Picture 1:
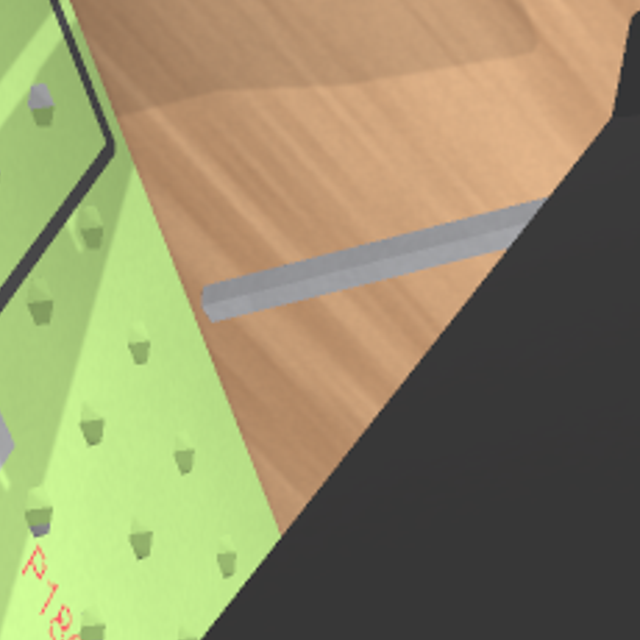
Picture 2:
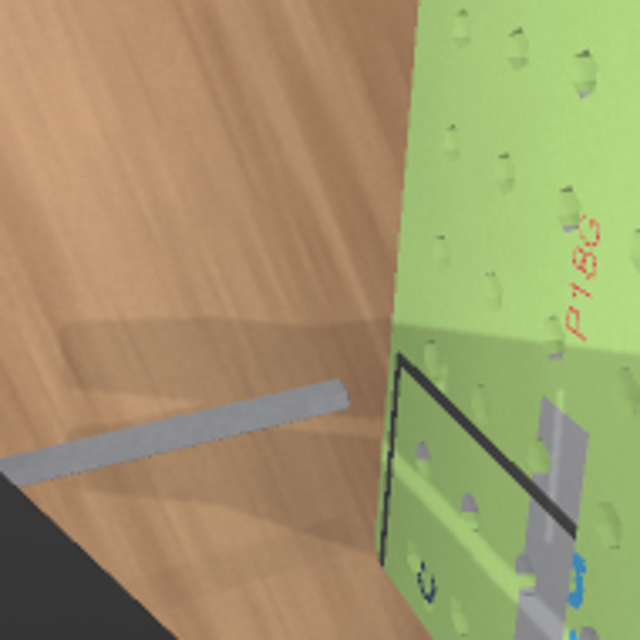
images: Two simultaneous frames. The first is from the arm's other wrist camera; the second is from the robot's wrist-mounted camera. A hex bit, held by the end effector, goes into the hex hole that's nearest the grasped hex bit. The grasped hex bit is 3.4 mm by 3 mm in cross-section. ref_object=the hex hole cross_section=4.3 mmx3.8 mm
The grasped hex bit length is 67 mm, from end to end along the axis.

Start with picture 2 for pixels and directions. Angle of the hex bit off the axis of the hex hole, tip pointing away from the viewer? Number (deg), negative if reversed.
2
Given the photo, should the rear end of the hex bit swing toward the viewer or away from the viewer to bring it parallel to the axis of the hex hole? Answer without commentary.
away
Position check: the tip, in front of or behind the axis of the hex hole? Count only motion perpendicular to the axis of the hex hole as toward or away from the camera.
in front
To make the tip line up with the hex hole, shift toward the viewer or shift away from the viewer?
away
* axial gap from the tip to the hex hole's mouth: 14.4 mm
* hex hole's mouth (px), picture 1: [40, 301]
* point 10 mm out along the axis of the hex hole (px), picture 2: [381, 408]
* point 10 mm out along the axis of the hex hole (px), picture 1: [155, 283]
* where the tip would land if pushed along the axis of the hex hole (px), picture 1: [46, 328]
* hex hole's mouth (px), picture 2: [481, 405]
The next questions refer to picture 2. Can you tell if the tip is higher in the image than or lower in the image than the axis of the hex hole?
higher
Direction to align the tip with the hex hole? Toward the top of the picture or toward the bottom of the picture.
down
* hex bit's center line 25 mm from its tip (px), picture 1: [487, 232]
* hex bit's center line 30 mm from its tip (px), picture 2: [50, 463]
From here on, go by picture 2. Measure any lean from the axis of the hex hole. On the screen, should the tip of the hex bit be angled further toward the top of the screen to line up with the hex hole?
No
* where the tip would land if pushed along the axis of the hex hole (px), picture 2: [486, 388]
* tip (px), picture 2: [342, 393]
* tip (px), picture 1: [211, 303]
